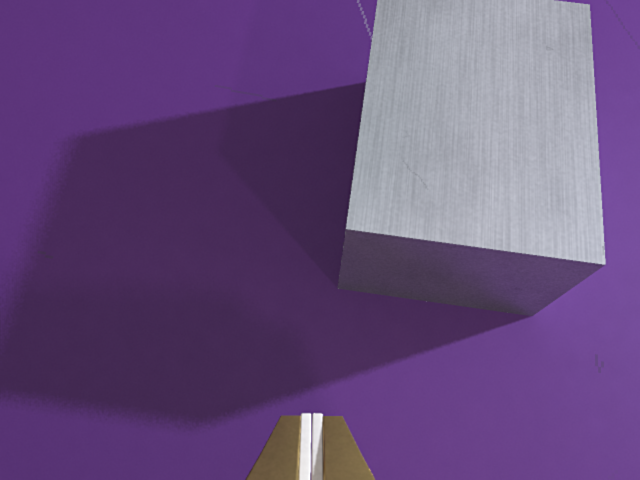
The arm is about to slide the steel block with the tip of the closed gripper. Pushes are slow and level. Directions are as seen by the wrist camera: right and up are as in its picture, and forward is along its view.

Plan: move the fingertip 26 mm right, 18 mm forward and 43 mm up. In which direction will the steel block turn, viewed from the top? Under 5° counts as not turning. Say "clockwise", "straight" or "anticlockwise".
straight

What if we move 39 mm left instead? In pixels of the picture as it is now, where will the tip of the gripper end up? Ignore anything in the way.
(120, 433)

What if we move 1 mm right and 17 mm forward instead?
(316, 407)
